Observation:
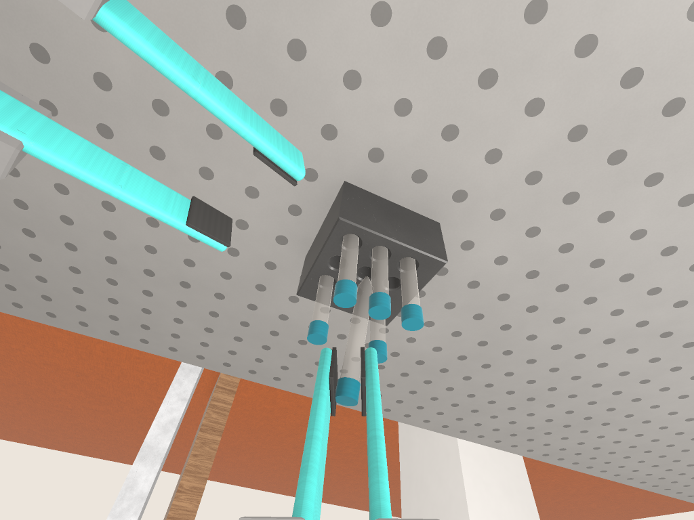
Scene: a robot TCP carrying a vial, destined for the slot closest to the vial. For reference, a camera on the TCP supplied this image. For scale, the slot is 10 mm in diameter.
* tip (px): (367, 277)
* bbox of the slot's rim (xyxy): [356, 267, 374, 280]
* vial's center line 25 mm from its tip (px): (360, 313)
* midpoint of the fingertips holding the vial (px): (349, 364)
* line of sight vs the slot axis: 45°
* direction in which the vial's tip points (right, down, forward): [0.17, -0.70, 0.69]
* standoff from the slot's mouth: 1 mm
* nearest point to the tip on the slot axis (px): (365, 275)
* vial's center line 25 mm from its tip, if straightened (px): (365, 313)
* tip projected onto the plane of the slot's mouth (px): (367, 276)
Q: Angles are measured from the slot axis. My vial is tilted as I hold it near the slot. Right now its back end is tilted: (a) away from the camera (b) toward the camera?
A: a
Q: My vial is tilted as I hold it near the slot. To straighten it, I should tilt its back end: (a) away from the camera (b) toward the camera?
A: b
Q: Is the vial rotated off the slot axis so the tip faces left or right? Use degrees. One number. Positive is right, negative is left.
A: +5
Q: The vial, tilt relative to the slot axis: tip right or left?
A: right
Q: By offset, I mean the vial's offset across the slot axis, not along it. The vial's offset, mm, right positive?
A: 1 mm
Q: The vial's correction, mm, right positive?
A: -1 mm
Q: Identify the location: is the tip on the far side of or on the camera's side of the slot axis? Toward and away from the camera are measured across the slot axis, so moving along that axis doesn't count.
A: far side
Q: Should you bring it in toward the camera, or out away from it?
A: In toward the camera
